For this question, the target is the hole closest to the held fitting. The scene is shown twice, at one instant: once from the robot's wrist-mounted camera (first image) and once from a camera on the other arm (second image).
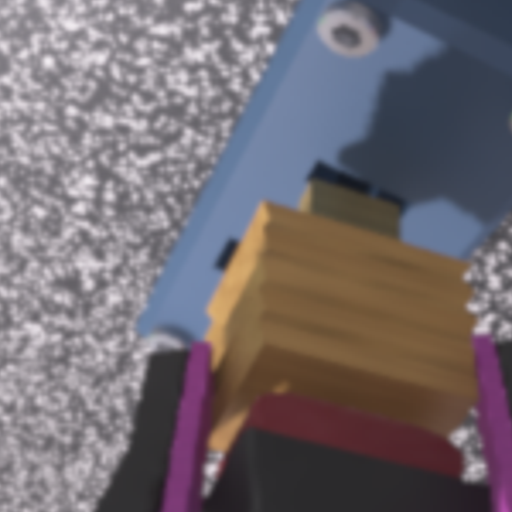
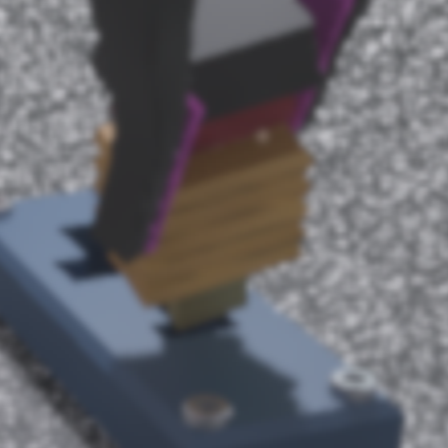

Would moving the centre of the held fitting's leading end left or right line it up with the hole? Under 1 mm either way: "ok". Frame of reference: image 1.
ok

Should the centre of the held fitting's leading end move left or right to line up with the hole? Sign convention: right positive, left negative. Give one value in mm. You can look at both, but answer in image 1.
0.6

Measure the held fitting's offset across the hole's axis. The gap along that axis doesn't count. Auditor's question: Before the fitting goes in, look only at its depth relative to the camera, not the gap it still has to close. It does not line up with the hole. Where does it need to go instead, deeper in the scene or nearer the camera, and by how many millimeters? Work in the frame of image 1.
Deeper in the scene, 1.8 mm

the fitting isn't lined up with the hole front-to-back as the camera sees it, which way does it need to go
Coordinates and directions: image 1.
back, away from the camera

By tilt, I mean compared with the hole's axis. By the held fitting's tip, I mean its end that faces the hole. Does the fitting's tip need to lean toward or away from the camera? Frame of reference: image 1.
It needs to lean toward the camera.

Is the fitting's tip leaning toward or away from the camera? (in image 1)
It's leaning away from the camera.
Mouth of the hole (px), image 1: [347, 207]
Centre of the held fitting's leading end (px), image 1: [337, 223]
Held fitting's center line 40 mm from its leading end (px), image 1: [342, 496]
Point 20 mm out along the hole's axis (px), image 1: [300, 341]
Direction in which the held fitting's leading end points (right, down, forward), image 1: [-0.06, -0.64, 0.77]
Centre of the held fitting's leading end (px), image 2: [195, 295]
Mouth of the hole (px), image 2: [183, 315]
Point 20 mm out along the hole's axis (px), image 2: [192, 194]
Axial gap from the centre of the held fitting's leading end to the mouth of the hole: 4.0 mm
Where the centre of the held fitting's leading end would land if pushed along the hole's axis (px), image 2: [194, 319]
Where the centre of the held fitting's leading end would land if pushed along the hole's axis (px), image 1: [346, 198]

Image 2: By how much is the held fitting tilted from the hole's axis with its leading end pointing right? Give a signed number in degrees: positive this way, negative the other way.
2

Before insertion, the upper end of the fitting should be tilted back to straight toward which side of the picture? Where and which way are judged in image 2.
Right

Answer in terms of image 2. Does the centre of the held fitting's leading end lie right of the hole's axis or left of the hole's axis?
Right
